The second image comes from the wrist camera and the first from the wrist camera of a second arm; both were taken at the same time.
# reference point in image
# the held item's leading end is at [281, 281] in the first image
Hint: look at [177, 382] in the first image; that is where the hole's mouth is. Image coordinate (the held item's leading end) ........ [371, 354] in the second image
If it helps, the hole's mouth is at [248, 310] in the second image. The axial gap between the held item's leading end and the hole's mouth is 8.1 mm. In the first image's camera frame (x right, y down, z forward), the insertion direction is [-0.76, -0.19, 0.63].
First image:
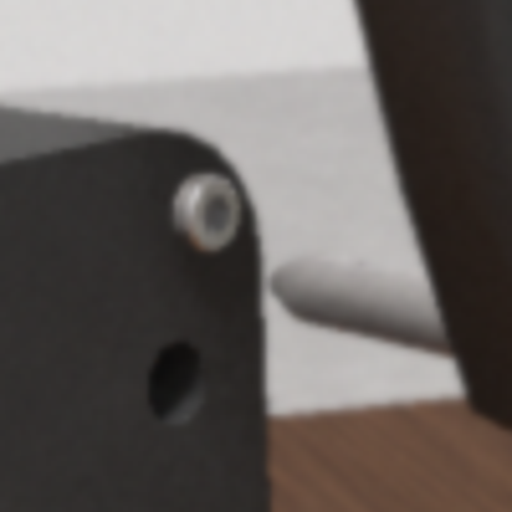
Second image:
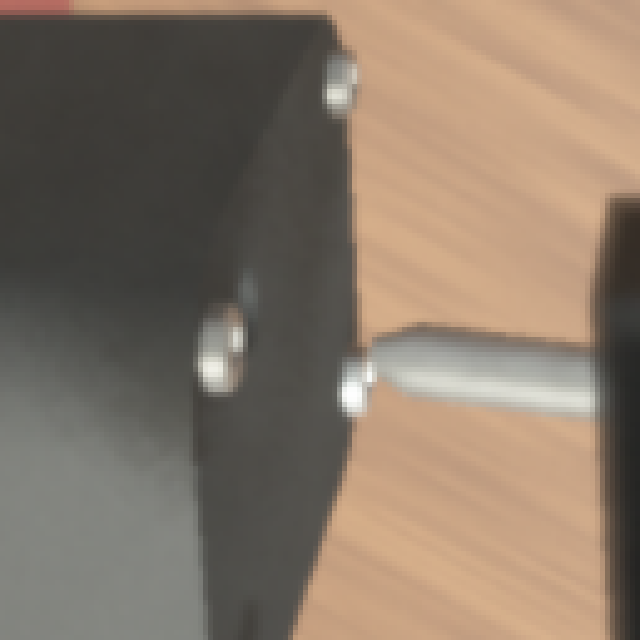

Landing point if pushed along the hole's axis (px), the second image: [222, 352]
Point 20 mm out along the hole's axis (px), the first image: [430, 434]
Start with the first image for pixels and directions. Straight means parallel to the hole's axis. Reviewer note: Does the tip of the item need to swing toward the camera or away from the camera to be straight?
The tip needs to swing 7° toward the camera.
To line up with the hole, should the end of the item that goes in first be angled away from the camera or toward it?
toward
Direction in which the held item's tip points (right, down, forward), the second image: [-0.99, -0.13, 0.02]
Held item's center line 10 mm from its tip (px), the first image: [396, 307]
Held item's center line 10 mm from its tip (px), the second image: [553, 378]
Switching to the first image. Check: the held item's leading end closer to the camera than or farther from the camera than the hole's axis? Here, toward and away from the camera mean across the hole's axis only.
Closer
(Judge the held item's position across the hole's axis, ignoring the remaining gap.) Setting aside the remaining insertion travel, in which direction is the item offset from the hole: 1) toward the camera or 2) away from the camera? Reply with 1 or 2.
1
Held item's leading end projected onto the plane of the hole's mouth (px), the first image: [181, 263]
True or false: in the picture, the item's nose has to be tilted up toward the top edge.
False
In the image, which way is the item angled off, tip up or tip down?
Tip up
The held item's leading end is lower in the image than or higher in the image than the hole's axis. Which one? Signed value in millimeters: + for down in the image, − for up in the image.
-7.1
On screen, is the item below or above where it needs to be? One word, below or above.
above
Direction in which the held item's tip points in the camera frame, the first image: [-0.67, -0.22, 0.71]
